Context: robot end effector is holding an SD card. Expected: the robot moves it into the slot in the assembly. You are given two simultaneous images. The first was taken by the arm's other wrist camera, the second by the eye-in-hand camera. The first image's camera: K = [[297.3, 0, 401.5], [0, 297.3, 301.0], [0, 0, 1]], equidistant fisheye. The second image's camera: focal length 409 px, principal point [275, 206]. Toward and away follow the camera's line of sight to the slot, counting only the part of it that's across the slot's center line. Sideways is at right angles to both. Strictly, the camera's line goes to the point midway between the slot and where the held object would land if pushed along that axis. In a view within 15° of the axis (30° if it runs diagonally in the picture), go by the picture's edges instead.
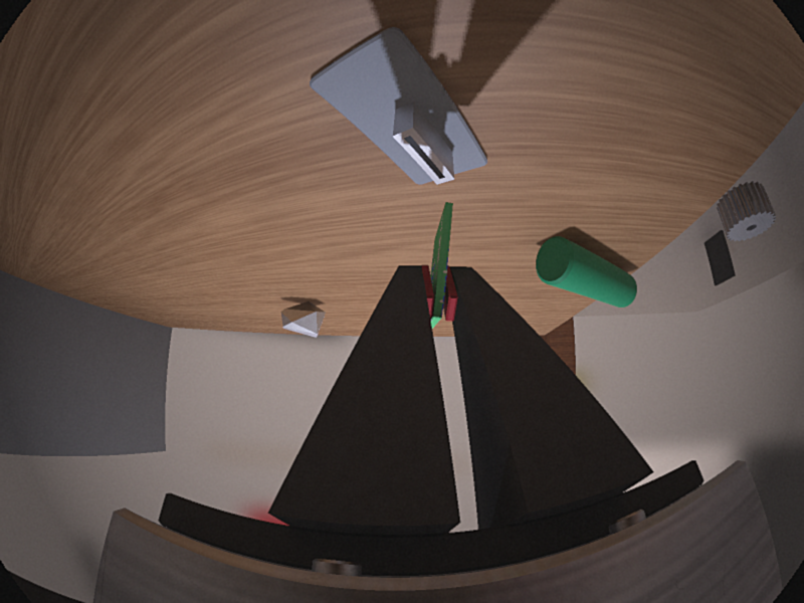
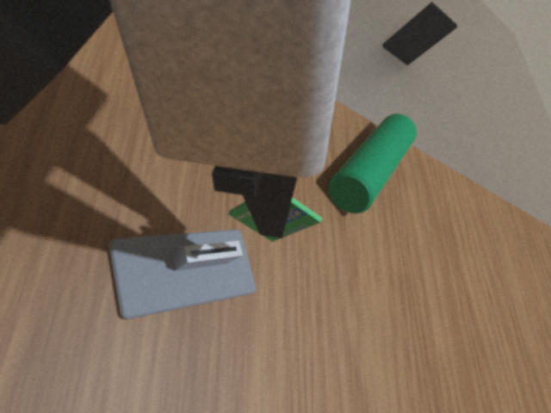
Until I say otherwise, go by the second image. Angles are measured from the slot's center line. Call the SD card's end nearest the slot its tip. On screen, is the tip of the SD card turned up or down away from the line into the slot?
up
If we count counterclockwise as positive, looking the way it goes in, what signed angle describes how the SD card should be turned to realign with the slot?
35°
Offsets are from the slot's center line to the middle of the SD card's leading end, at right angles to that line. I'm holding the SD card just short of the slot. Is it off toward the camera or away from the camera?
It's off away from the camera.
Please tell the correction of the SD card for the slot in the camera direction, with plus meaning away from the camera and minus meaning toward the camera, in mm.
-6.2 mm
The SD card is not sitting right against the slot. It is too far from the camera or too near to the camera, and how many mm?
Too far from the camera, by 6.2 mm.
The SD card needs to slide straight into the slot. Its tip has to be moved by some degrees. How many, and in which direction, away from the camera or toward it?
4 degrees, toward the camera.
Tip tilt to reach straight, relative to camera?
4° toward the camera.
